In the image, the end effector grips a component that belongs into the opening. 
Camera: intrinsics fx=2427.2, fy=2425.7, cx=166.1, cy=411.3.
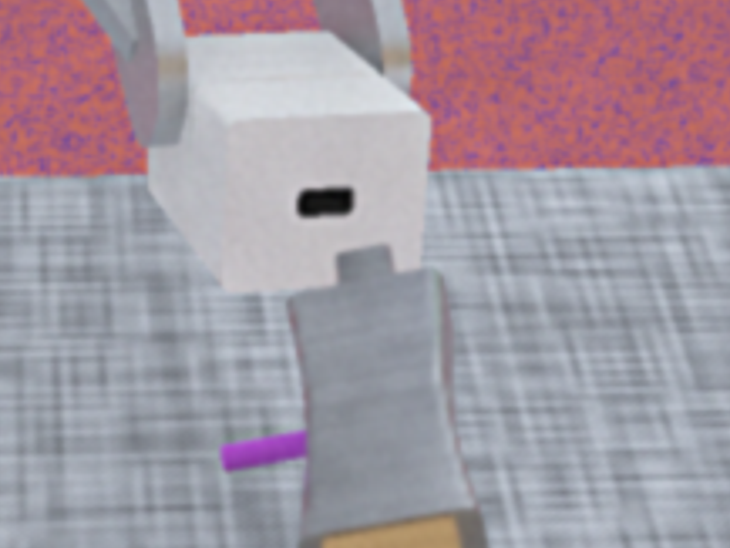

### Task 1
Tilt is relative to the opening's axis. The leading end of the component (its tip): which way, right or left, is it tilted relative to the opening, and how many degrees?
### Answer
Right, 15°

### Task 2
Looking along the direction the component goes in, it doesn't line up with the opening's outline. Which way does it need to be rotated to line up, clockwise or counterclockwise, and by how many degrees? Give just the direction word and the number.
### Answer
clockwise 16

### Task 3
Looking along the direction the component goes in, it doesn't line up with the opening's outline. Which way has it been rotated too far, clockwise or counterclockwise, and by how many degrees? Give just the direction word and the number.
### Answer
counterclockwise 16

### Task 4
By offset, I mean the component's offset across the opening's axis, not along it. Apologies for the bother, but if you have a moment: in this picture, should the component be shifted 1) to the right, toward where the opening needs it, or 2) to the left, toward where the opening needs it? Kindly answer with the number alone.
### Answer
1

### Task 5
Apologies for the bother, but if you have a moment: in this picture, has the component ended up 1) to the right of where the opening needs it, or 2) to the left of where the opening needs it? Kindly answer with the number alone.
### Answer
2

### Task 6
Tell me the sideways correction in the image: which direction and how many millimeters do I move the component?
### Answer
Right, 5.7 mm

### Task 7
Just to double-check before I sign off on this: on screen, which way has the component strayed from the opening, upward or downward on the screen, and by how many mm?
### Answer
Upward, 5.3 mm

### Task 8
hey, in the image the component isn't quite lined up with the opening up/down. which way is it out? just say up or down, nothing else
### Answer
up

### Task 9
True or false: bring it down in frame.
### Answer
True

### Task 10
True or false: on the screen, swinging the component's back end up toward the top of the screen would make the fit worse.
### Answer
False

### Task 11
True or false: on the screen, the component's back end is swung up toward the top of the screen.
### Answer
False
